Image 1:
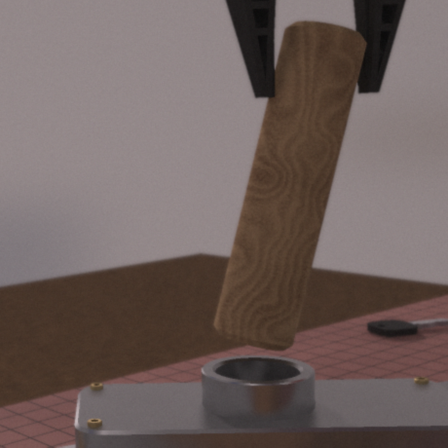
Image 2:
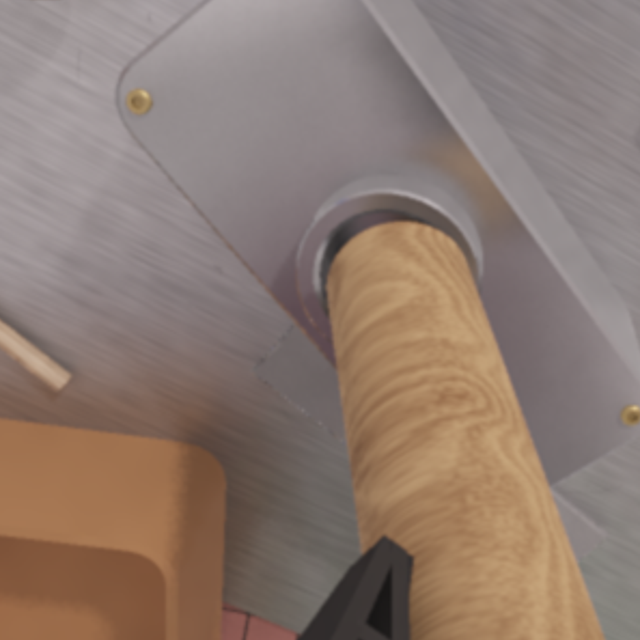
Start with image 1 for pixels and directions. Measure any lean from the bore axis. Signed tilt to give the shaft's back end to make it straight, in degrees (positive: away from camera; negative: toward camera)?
-6.4°
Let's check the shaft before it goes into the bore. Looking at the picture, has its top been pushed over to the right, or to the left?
Right
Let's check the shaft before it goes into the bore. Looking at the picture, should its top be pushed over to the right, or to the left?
Left
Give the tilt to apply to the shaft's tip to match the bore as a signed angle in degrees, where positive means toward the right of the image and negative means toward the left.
+14.3°
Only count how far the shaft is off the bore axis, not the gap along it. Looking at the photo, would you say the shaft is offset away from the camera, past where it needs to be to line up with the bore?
Yes
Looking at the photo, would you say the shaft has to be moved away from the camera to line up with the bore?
No
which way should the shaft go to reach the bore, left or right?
right
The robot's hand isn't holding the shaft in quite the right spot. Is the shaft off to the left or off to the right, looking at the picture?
It's off to the left.
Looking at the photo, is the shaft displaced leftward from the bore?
Yes
